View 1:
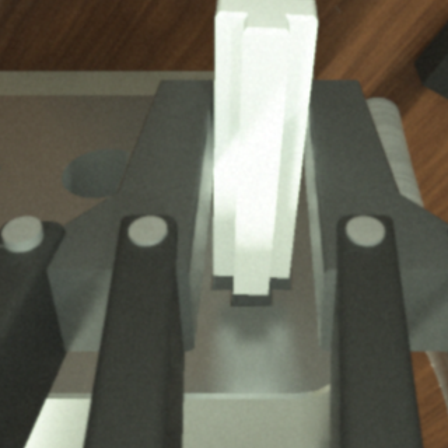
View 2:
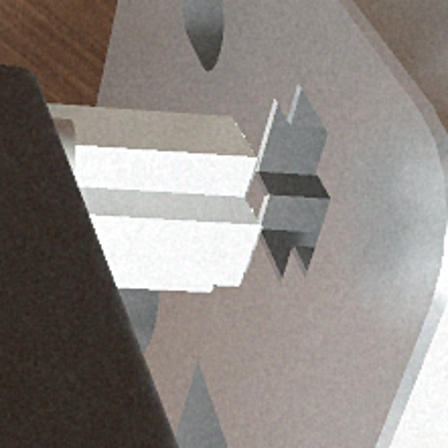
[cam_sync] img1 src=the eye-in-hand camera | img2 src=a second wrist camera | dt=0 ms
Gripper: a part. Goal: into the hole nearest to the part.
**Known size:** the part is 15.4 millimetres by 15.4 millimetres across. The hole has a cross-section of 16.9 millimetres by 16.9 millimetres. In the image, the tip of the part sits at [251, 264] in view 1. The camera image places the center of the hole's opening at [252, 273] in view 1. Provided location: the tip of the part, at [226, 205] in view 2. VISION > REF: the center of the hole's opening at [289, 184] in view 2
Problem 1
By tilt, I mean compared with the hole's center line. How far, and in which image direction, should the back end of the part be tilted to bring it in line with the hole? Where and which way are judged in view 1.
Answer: 3° to the left

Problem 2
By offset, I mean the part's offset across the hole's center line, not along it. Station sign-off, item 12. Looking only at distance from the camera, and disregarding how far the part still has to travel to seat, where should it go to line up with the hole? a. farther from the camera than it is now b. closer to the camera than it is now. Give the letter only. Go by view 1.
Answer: a

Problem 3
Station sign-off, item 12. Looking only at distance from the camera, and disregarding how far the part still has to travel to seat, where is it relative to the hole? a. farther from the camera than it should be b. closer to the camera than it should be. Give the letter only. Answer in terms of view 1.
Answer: b

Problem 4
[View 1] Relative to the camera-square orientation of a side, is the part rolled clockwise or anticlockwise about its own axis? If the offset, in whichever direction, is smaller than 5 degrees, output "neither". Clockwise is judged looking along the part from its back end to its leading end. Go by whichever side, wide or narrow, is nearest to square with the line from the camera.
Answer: neither

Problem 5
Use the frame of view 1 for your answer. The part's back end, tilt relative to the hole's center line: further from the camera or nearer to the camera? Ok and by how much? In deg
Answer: 5 degrees nearer

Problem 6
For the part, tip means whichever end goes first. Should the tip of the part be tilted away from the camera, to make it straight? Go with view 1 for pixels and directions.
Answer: No

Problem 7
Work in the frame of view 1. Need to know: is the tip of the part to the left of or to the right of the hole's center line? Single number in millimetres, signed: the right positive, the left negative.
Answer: 0
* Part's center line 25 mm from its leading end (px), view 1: [256, 176]
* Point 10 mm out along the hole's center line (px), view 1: [251, 239]
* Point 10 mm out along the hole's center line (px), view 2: [187, 177]
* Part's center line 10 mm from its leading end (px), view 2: [124, 199]
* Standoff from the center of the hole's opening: 7 mm
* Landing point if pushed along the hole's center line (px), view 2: [302, 210]
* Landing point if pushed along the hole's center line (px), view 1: [251, 289]

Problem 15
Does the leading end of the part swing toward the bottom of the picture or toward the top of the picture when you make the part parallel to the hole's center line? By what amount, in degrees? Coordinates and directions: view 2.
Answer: 0 degrees
